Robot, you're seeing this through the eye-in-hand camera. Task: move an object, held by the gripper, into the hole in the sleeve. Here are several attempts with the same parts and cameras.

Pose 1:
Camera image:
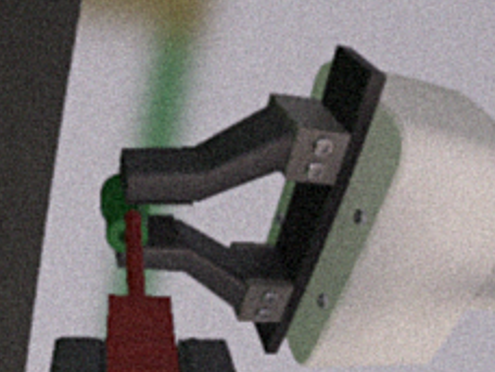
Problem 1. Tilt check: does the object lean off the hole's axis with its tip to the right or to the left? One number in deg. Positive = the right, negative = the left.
1
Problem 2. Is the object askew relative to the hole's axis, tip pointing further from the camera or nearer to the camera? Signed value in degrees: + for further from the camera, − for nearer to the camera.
0
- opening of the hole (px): (126, 237)

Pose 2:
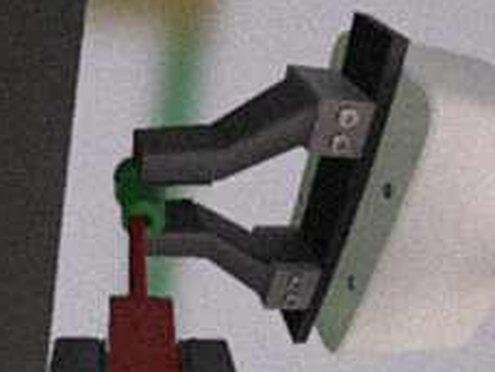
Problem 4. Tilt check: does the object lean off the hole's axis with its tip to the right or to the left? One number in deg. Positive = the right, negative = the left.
2
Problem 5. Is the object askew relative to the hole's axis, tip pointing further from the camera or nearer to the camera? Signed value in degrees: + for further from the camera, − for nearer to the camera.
2
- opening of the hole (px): (143, 221)
